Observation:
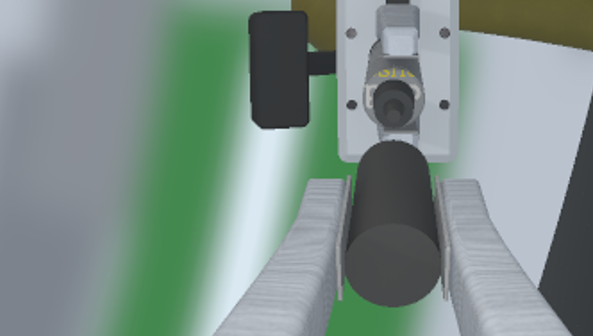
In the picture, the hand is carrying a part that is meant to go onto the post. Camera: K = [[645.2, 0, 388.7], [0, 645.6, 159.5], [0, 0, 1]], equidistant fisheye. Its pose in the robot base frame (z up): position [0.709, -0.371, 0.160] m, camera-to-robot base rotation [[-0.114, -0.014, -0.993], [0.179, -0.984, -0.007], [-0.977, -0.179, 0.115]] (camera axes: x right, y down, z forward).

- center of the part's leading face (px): (393, 173)
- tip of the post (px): (393, 116)
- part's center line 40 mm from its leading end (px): (393, 260)
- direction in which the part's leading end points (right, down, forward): [0.01, -0.36, 0.93]
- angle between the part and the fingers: 0°
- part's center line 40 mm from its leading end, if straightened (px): (393, 260)

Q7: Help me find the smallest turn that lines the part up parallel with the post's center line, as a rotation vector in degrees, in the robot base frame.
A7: [0, 0, 0]

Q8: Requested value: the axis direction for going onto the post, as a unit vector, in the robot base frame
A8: [-0.92, 0.35, 0.16]

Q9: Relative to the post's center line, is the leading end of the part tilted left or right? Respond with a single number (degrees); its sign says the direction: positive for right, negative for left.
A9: 0

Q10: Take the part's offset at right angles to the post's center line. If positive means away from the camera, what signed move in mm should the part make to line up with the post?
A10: -4.4 mm

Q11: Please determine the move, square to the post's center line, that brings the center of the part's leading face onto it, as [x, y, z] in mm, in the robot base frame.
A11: [1.6, 4.0, 0.4]

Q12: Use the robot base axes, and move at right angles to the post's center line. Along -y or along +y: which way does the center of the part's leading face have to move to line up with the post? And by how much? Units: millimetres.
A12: +y, 4.0 mm
